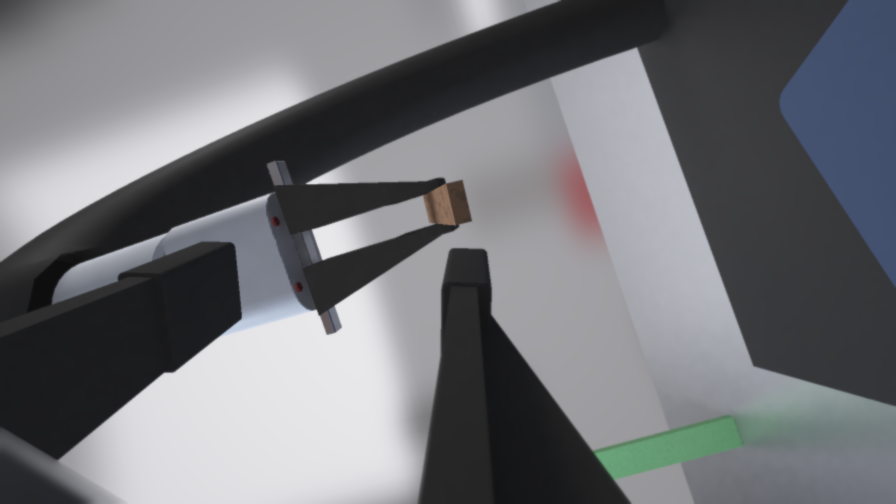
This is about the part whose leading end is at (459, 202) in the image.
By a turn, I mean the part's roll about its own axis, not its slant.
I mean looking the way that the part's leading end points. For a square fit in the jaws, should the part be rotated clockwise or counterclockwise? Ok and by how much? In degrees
Clockwise, 4°
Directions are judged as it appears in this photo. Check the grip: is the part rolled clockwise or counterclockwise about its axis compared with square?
Clockwise
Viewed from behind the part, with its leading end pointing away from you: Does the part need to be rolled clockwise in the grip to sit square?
Yes
